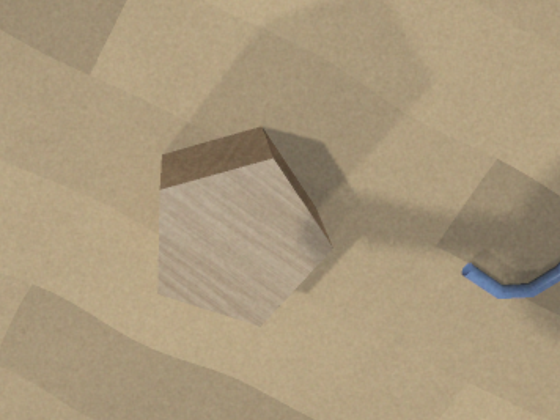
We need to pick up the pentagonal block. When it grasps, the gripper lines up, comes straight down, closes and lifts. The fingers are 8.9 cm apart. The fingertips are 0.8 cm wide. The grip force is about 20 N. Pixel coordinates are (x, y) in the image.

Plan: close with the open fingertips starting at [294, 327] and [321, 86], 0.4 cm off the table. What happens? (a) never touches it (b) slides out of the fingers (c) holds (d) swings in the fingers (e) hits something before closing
b
